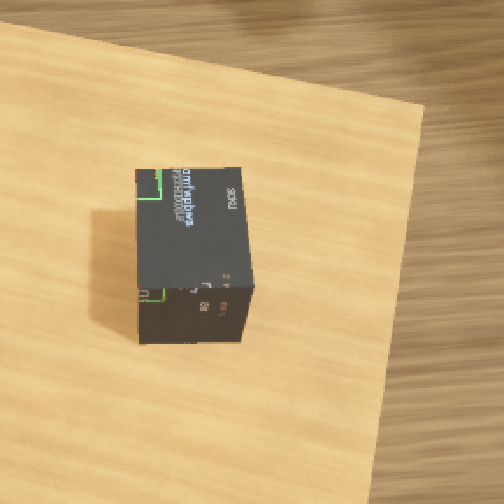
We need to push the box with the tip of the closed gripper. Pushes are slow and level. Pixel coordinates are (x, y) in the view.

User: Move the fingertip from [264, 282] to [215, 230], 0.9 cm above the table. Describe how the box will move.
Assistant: It slides, and turns counterclockwise by about 25° (seen from above).
